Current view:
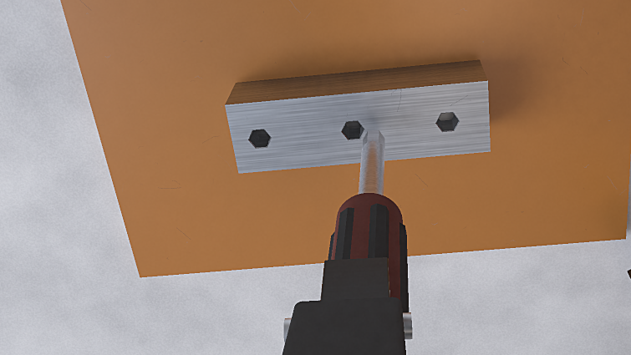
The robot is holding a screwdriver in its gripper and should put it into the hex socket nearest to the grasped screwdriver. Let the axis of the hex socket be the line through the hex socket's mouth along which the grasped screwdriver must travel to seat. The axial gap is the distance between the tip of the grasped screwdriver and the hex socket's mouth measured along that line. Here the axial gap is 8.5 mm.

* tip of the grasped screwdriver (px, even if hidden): (373, 138)
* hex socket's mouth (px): (353, 130)
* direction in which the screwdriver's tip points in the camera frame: [0.04, -0.44, 0.90]
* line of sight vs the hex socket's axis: 24.9°
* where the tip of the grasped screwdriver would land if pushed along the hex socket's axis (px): (374, 128)
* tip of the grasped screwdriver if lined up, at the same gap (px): (352, 140)

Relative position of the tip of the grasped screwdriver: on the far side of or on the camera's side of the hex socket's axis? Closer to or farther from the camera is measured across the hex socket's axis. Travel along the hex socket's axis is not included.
camera's side

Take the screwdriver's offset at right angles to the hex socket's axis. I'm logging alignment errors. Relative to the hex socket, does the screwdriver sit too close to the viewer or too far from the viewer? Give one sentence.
It sits too close to the viewer.

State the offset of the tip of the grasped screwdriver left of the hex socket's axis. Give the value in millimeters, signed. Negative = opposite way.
-7.7

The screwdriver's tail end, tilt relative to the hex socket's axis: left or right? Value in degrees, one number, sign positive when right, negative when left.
-1.2

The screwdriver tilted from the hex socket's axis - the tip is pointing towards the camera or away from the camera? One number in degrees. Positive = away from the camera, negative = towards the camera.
-1.2
